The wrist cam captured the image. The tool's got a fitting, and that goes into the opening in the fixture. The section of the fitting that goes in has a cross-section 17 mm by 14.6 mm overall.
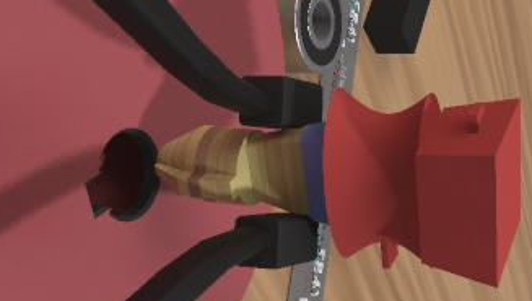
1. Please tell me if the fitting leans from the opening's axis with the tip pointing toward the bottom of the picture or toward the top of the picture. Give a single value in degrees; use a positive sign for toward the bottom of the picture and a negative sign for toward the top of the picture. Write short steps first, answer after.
Tip at (166, 159)
50 mm back along its center line: (410, 181)
If it were straight, that would be at (400, 174)
The difference has a component of 5.6 px toward the bottom of the picture
At about 5.71 px/mm, that's 5.6 / 5.71 = 1.0 mm
Its rear end leans asin(1.0 / 50) = 1° that way, so its tip points toward the top of the picture
=> -1

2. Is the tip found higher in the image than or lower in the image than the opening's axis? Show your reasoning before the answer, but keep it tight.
Tip at (166, 159), opening at (130, 174)
Gap along the axis ≈ 4.1 mm
Pushed straight in, it lands at (149, 158)
Its miss has a component of 17.3 px toward the top of the picture
Scale that way ≈ 5.11 px/mm
Offset = 17.3 / 5.11 = 3.4 mm
=> Higher

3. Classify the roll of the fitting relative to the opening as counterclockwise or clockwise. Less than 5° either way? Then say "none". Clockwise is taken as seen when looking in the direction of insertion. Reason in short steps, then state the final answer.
Across its tip, its midline runs from (163, 145) to (169, 174)
Matched to the opening, that would run from (163, 144) to (169, 174)
So it's rolled about 2° counterclockwise
=> none

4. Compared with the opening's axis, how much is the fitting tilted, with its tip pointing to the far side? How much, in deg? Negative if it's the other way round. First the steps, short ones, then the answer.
Tip at (166, 159)
50 mm back along its center line: (410, 181)
If it were straight, that would be at (400, 174)
The difference has a component of 11.1 px to the far side
At about 2.15 px/mm, that's 11.1 / 2.15 = 5.2 mm
Its rear end leans asin(5.2 / 50) = 6° that way, so its tip points to the near side
=> -6

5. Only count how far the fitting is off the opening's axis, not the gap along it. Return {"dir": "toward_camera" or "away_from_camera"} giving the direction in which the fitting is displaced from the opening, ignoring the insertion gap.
{"dir": "away_from_camera"}

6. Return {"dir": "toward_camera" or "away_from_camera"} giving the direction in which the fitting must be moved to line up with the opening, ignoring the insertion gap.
{"dir": "toward_camera"}
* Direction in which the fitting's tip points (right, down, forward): [-0.95, -0.07, 0.30]
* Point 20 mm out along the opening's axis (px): (216, 181)
